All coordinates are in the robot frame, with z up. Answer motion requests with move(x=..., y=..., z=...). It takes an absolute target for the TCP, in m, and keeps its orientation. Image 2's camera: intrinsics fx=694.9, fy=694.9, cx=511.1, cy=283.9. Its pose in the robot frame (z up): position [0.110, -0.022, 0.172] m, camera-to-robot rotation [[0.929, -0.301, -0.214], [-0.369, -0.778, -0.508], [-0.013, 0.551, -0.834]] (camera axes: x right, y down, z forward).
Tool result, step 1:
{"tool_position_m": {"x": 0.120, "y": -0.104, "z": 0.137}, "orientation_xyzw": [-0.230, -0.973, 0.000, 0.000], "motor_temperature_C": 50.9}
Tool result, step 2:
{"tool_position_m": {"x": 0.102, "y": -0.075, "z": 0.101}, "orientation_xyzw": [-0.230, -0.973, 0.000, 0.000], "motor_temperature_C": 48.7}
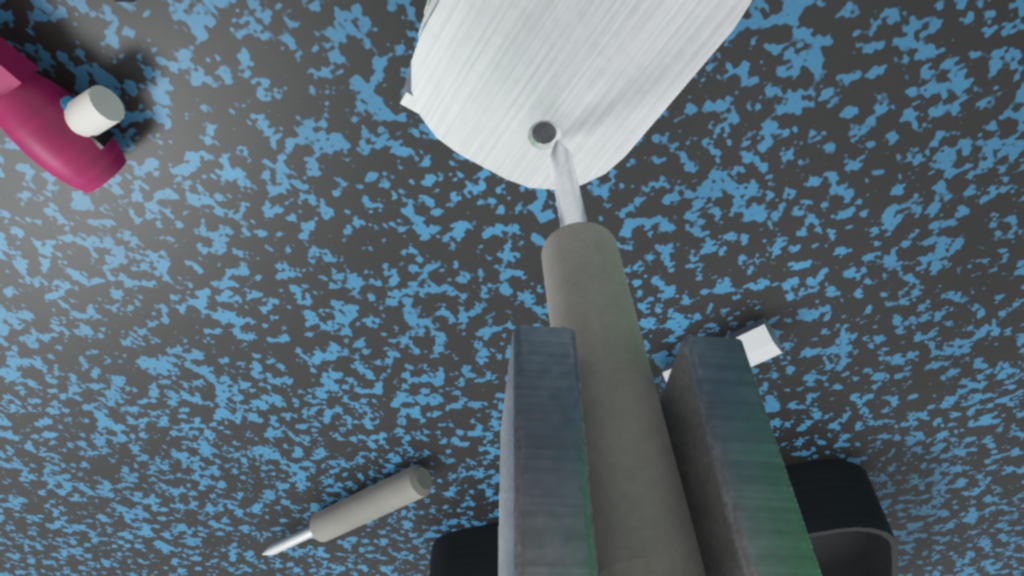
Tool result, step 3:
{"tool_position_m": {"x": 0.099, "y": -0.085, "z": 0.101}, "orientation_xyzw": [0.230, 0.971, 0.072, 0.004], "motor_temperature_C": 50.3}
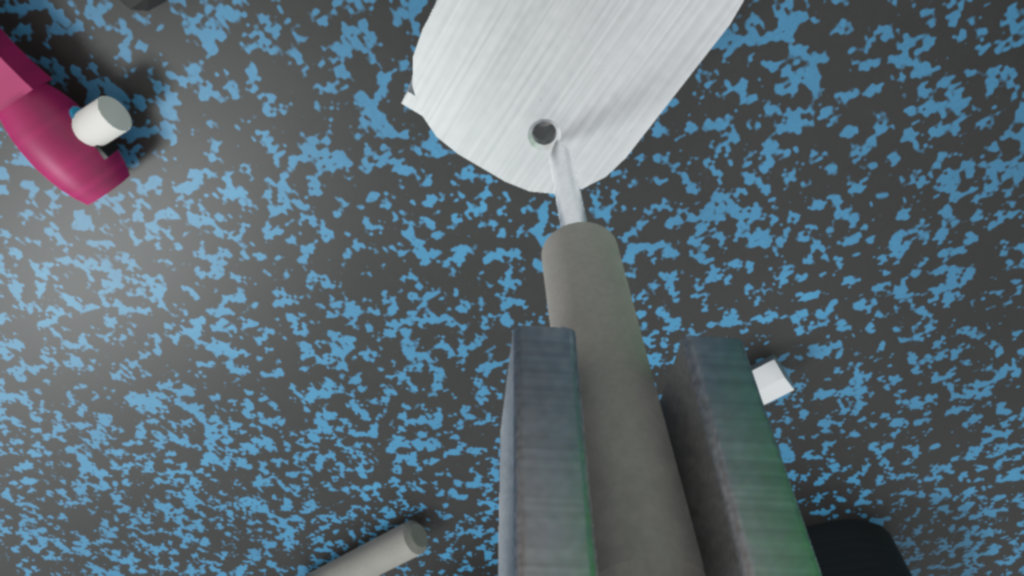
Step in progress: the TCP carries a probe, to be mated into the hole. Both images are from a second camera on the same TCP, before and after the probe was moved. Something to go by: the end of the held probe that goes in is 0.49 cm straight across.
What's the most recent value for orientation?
[0.230, 0.971, 0.072, 0.004]
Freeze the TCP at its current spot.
move(x=0.099, y=-0.085, z=0.101)
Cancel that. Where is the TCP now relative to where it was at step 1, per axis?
{"x": -0.021, "y": 0.019, "z": -0.036}
